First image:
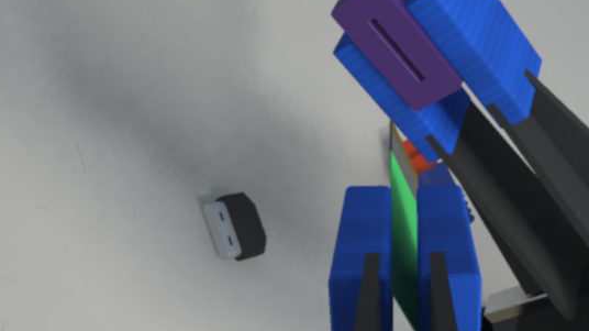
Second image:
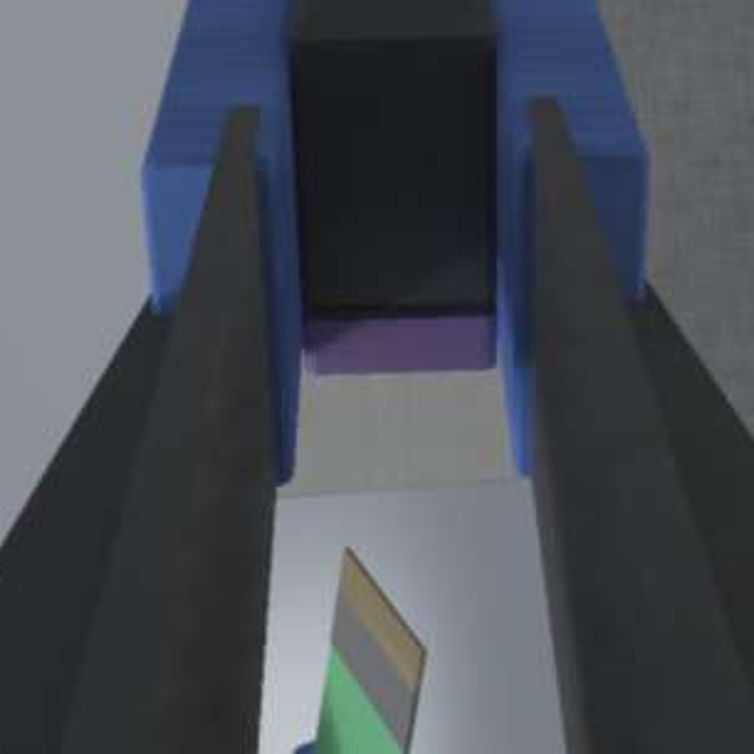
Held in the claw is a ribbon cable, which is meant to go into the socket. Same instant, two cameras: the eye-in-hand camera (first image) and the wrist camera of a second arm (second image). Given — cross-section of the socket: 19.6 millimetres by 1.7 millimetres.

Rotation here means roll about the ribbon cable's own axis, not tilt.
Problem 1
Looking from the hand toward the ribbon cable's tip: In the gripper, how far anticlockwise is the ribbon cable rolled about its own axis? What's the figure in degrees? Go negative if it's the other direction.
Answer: 18
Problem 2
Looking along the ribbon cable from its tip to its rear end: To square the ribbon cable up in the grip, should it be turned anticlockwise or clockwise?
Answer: Anticlockwise
